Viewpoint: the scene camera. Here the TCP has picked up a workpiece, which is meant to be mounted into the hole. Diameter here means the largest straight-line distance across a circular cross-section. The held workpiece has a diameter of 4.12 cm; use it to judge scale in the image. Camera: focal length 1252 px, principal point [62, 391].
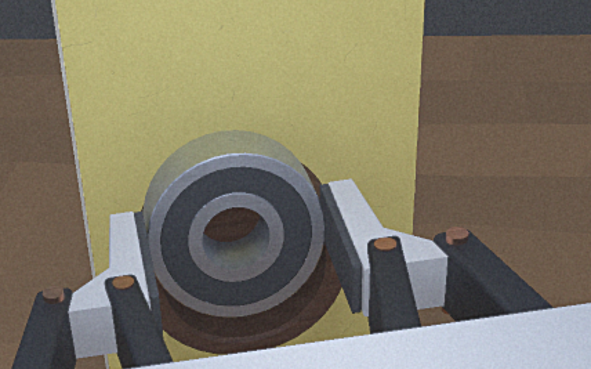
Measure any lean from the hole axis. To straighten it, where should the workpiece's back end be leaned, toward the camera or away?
It should be leaned away from the camera.
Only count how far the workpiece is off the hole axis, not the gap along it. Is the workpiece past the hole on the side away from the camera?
No
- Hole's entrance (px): [245, 275]
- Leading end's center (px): [228, 212]
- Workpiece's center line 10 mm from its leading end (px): [233, 229]
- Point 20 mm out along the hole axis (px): [258, 322]
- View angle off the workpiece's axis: 24°
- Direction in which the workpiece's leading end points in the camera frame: [0.00, -0.51, 0.86]
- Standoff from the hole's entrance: 4.8 mm
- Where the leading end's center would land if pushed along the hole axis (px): [225, 201]
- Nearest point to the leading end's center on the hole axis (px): [248, 285]
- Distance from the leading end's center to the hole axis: 23.1 mm
